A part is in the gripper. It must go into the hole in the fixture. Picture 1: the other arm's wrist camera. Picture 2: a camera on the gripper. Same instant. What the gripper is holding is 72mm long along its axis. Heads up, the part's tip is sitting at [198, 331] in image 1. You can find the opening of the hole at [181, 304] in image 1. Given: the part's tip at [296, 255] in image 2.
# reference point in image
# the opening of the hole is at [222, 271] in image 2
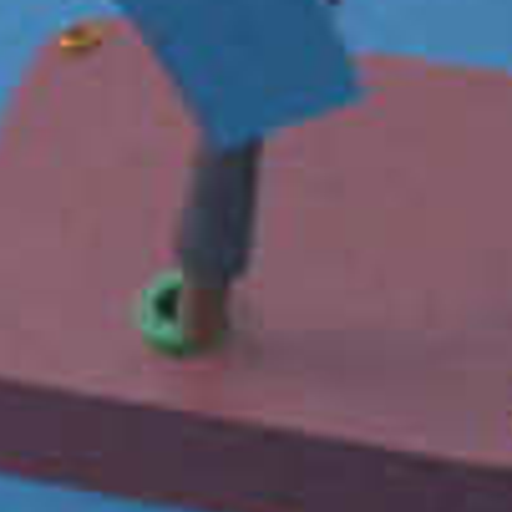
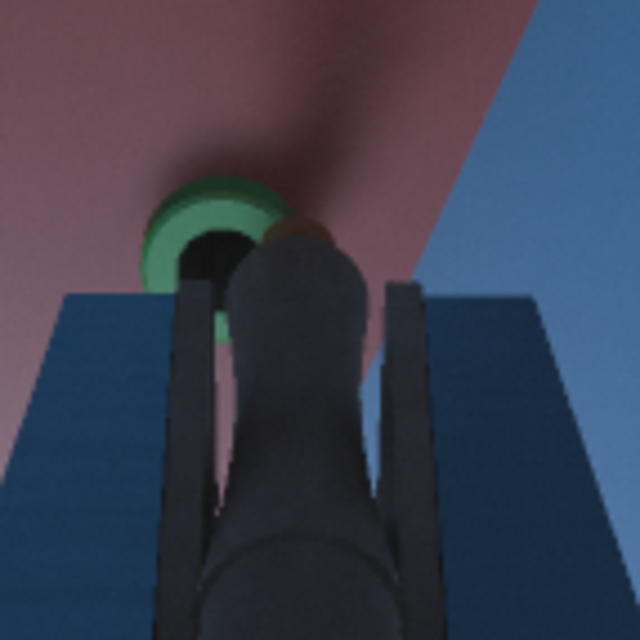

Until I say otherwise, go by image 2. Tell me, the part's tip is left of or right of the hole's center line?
Right
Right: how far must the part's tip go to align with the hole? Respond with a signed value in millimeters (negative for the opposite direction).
-4.5
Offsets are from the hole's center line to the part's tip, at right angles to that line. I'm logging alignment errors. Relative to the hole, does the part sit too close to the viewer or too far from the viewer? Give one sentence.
It sits too close to the viewer.
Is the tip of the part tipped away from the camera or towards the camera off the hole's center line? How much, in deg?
9 degrees away
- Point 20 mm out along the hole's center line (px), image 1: [169, 169]
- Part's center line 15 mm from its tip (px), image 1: [215, 231]
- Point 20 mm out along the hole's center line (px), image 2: [209, 423]
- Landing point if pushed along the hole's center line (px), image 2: [296, 251]
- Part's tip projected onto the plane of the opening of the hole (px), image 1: [198, 334]
